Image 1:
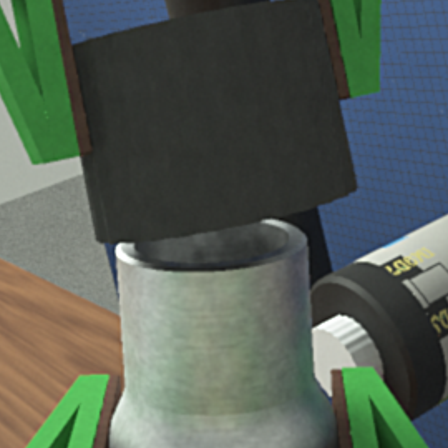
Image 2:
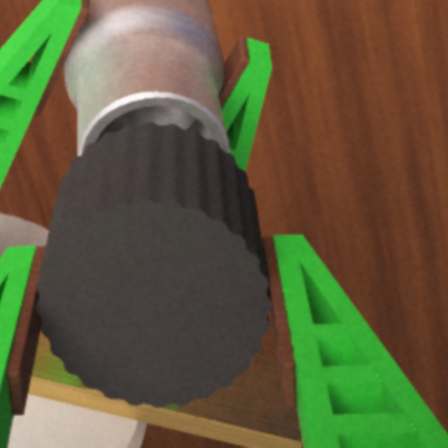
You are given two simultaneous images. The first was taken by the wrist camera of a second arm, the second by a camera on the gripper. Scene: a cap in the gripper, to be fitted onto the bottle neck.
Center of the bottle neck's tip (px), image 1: (211,239)
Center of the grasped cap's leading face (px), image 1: (226,212)
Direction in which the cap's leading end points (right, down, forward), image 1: [0.20, 0.98, -0.08]
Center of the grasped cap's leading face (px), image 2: (155,215)
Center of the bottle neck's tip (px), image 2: (154,157)
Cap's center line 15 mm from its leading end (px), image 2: (153,278)
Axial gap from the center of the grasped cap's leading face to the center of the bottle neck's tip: 4.6 mm
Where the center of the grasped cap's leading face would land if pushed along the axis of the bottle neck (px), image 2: (153,194)
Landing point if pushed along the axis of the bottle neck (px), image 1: (229,254)
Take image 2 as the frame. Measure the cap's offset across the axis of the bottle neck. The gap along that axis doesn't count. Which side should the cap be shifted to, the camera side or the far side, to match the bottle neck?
The camera side, 6.6 mm.
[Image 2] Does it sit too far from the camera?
Yes.
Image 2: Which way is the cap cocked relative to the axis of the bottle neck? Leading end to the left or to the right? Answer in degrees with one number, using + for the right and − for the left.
4
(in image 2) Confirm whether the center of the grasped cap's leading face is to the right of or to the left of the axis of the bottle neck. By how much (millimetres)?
0.7 mm left
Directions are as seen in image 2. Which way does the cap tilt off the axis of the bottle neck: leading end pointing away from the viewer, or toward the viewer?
Away
